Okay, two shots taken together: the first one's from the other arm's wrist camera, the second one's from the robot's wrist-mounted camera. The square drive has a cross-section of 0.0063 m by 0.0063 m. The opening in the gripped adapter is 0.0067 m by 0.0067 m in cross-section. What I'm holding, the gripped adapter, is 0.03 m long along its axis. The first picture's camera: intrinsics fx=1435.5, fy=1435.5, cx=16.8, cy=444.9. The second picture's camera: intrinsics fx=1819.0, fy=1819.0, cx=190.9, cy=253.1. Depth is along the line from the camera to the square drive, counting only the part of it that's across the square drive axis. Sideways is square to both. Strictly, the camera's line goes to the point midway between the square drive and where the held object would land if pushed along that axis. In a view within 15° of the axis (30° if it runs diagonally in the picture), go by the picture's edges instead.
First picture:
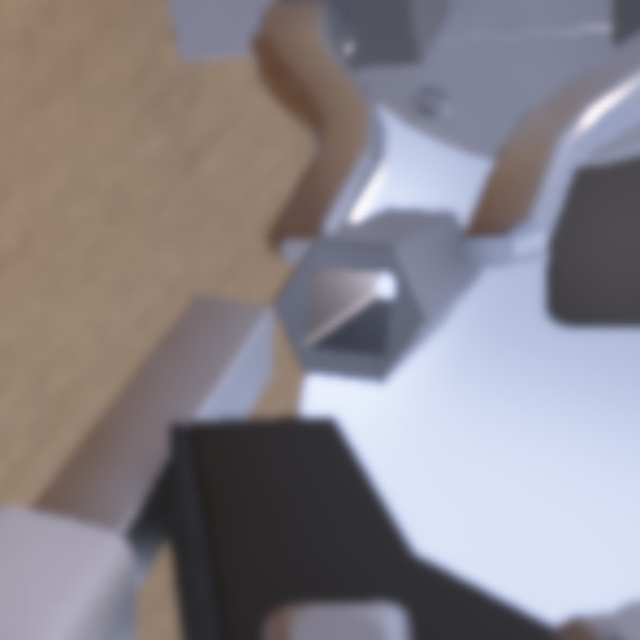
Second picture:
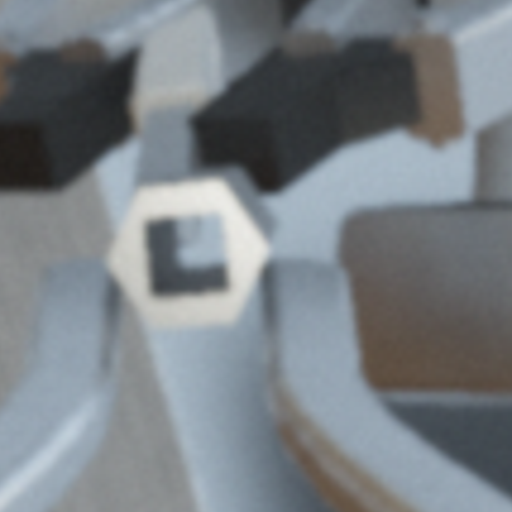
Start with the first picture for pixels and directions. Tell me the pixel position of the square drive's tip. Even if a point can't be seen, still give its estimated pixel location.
(238, 328)
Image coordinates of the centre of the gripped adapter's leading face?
(348, 312)
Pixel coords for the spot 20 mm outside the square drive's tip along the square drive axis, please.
(313, 221)
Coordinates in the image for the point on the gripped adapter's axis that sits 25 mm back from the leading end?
(406, 272)
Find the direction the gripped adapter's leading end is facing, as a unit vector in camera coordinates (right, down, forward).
[-0.43, 0.24, -0.87]
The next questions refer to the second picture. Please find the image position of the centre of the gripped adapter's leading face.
(211, 229)
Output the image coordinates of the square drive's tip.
(165, 226)
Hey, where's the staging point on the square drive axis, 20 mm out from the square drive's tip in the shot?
(158, 306)
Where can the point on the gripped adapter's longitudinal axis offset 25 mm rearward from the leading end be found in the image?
(191, 250)
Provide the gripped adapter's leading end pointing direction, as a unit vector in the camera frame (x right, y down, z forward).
[0.08, -0.09, 0.99]
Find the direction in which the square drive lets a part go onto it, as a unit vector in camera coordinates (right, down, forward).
[0.02, -0.39, 0.92]
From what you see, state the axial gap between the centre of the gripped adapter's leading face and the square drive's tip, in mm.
12 mm
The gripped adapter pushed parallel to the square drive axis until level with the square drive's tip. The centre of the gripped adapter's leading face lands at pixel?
(213, 187)
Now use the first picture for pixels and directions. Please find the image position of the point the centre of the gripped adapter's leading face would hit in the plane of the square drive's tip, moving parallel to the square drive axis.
(308, 381)
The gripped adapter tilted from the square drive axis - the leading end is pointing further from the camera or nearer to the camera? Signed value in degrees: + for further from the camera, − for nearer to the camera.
-17
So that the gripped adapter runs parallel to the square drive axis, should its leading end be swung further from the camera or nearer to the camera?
Further
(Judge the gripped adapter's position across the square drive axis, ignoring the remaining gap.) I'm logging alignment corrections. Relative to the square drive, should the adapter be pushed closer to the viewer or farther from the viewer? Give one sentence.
It should be pushed closer to the viewer.
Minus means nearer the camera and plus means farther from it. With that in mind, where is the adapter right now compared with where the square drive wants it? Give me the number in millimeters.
+1 mm
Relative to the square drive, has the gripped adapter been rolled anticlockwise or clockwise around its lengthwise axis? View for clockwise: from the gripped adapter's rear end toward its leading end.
Clockwise
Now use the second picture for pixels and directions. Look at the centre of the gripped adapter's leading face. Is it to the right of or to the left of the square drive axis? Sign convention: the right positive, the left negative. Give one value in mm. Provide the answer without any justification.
5
